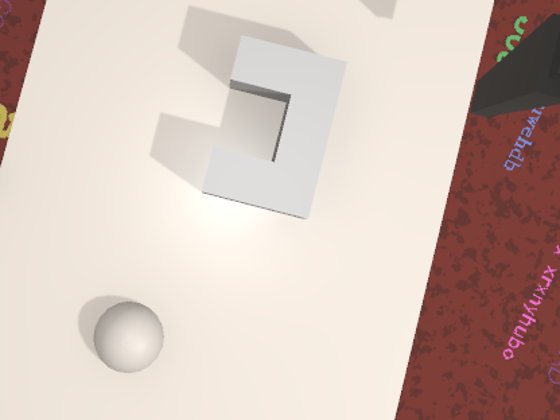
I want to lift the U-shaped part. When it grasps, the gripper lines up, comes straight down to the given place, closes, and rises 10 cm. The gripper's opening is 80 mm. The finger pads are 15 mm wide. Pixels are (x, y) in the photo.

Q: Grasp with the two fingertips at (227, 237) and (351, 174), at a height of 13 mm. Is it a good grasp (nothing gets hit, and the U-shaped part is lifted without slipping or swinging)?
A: No.
